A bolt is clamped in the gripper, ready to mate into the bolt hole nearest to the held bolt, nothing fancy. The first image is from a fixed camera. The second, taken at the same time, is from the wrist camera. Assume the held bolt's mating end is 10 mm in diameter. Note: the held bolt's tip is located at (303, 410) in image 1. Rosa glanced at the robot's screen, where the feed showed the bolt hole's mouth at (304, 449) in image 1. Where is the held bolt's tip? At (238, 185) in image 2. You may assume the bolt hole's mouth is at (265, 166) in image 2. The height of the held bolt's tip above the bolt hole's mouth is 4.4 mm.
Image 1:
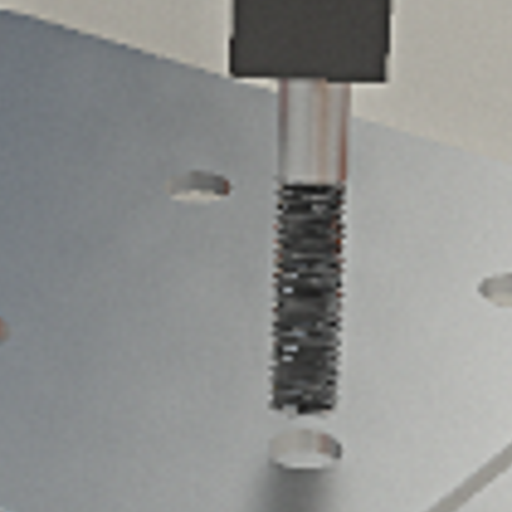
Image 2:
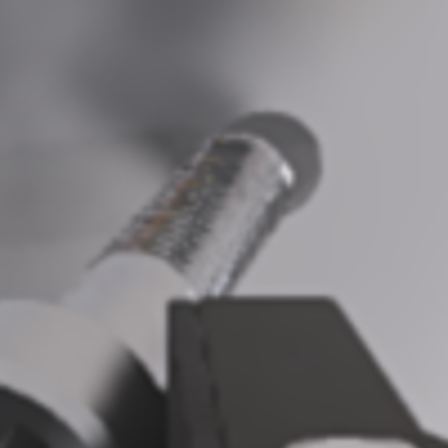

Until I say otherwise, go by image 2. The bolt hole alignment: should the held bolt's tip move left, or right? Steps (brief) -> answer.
Tip at (238, 185), bolt hole at (265, 166)
Gap along the axis ≈ 4.4 mm
Pushed straight in, it lands at (234, 170)
Its miss has a component of 31.2 px left
Scale that way ≈ 11.19 px/mm
Offset = 31.2 / 11.19 = 2.8 mm
Answer: Right

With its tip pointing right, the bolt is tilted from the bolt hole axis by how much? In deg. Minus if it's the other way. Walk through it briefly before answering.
Tip at (238, 185)
50 mm back along its center line: (53, 417)
If it were straight, that would be at (313, 433)
The difference has a component of 242.0 px left
At about 15.61 px/mm, that's 242.0 / 15.61 = 15.5 mm
Its tail end leans asin(15.5 / 50) = 18° that way, so its tip points right
Answer: 18
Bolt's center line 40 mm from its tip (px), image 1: (313, 117)
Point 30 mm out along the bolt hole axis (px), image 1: (311, 253)
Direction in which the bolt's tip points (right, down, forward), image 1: [-0.03, 0.98, 0.20]
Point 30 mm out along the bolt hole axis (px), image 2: (308, 287)
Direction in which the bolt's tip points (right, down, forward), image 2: [0.33, -0.38, 0.86]
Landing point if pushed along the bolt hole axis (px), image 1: (302, 438)

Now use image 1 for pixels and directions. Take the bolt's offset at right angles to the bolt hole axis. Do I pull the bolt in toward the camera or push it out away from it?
Pull it in toward the camera, 2.8 mm.

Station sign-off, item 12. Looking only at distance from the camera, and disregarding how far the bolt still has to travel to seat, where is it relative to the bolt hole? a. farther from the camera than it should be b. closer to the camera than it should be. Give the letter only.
a
